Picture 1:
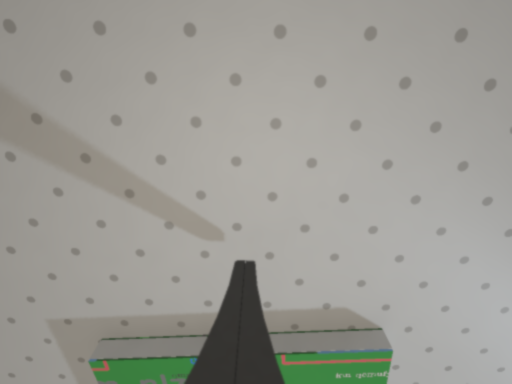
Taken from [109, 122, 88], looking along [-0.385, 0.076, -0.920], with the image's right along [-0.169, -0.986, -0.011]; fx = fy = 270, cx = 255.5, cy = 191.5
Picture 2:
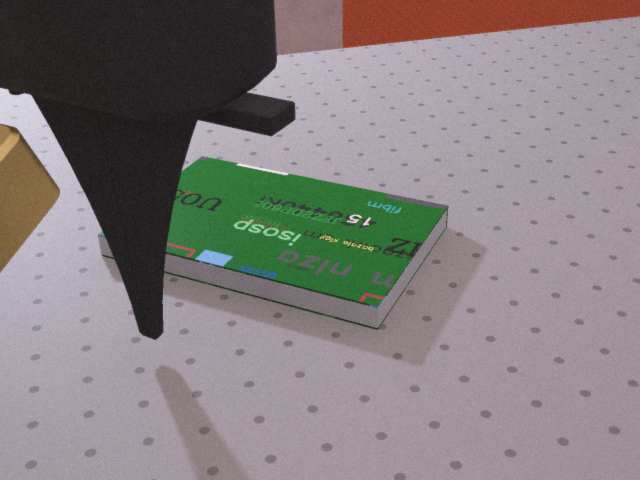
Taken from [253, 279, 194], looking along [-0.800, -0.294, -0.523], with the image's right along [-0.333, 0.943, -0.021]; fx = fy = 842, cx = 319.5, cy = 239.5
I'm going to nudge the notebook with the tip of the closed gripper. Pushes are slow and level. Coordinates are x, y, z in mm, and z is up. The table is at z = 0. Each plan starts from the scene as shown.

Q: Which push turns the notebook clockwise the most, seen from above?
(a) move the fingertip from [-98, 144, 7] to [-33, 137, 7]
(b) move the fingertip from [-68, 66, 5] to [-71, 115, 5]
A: (b)

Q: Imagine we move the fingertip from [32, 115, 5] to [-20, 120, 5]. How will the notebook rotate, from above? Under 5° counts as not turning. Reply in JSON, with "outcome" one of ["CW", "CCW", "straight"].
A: {"outcome": "CW"}

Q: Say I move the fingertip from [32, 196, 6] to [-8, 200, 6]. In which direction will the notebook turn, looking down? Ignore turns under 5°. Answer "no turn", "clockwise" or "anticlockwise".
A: anticlockwise

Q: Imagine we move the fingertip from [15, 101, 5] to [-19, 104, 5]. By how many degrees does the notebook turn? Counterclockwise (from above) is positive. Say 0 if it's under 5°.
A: -11

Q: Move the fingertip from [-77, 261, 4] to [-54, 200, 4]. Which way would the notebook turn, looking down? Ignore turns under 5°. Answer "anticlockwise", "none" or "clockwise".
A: none

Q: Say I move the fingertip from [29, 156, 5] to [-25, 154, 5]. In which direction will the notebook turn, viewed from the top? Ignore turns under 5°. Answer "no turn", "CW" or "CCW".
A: no turn

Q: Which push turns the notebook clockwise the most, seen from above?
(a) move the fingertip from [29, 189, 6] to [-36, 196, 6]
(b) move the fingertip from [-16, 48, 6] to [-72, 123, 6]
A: (b)
